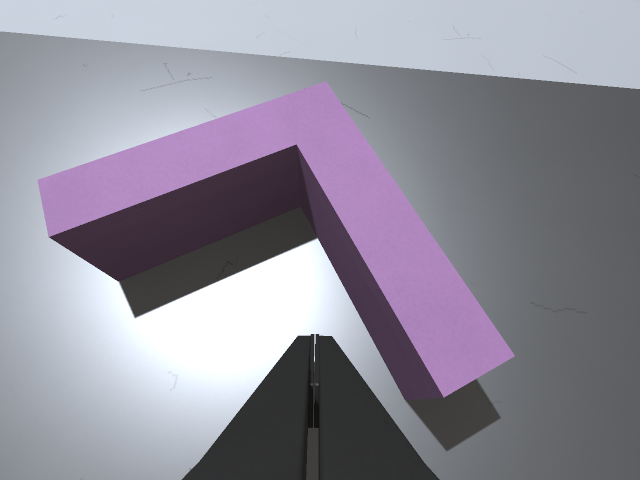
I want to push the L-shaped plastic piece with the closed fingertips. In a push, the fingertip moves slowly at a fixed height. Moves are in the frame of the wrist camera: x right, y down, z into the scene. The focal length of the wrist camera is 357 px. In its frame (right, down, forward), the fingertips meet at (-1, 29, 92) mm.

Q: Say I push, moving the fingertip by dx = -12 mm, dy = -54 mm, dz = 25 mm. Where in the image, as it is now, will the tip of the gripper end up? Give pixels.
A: (280, 162)

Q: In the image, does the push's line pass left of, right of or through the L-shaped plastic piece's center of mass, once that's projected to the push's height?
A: Through it

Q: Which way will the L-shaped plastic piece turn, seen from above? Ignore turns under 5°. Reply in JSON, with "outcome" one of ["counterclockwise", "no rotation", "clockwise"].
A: {"outcome": "no rotation"}
